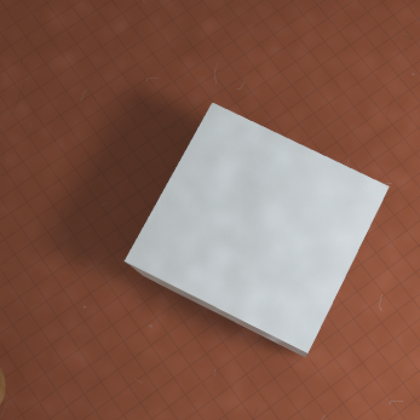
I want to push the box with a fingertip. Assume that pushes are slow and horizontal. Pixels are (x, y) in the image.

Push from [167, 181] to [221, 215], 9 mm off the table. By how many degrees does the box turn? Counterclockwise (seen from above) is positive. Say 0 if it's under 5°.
0
